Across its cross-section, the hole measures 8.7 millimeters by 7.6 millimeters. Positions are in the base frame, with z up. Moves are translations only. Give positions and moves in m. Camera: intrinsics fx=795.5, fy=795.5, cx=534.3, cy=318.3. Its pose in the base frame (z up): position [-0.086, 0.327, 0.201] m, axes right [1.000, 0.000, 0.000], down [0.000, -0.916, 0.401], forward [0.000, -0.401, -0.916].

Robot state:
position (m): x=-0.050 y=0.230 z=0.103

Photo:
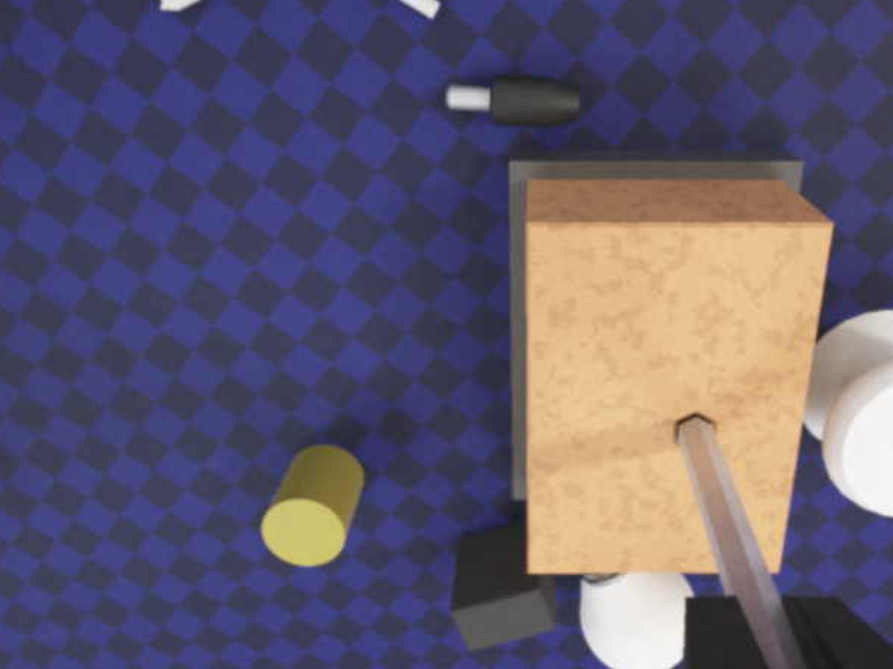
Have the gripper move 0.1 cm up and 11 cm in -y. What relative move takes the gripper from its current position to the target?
x=0.000 y=-0.110 z=0.001
